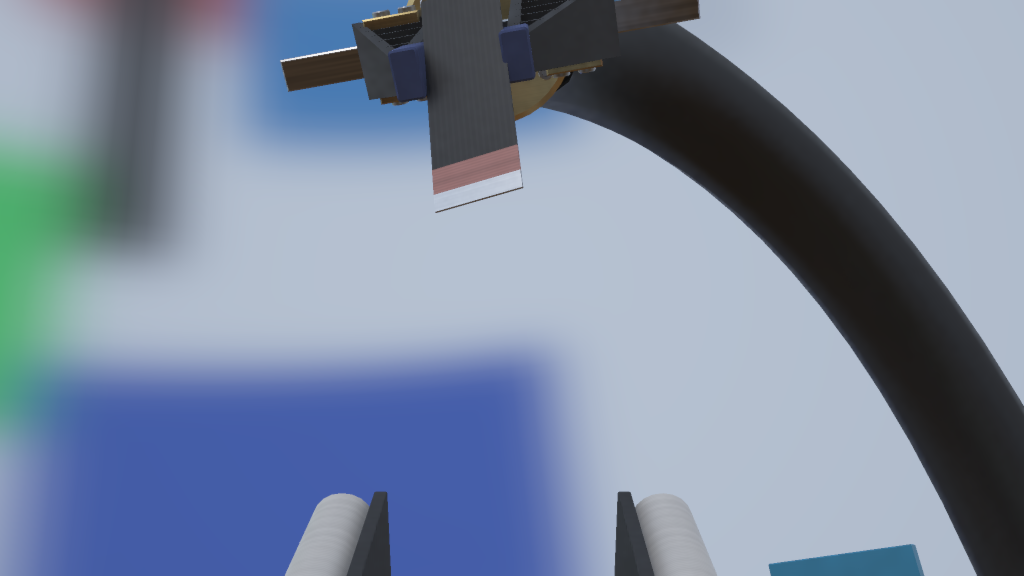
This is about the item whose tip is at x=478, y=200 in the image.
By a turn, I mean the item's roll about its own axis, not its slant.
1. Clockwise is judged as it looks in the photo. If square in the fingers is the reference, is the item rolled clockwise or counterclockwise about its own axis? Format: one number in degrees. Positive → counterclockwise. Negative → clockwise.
13

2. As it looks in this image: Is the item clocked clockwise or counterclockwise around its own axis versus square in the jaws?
counterclockwise
